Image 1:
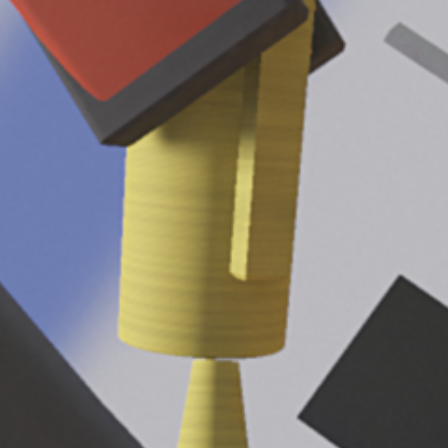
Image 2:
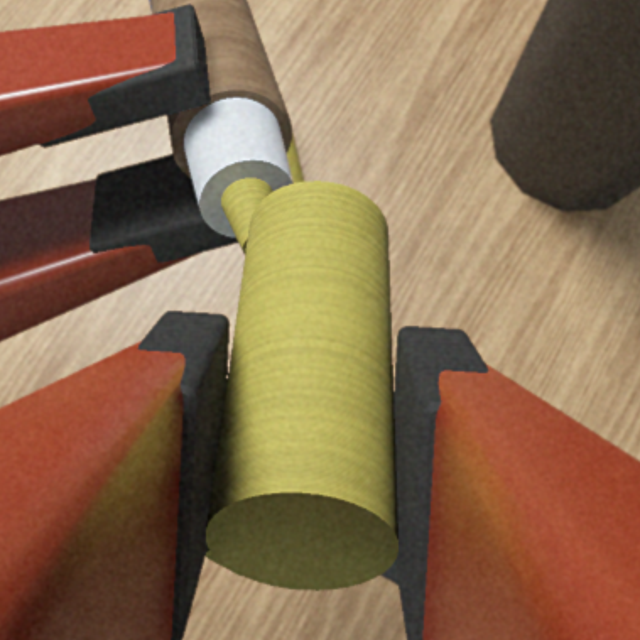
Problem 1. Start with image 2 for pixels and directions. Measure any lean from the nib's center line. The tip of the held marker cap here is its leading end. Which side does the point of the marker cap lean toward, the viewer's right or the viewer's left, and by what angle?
The viewer's right, 15°

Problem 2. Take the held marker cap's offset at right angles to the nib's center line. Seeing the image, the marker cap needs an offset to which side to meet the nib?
The left

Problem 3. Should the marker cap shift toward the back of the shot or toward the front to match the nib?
Toward the back

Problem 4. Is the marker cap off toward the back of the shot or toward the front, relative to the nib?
Toward the front

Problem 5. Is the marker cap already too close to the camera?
Yes

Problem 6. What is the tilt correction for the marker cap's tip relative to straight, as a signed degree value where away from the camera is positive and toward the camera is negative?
+2°

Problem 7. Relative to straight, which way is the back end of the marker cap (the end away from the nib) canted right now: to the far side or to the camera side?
Far side
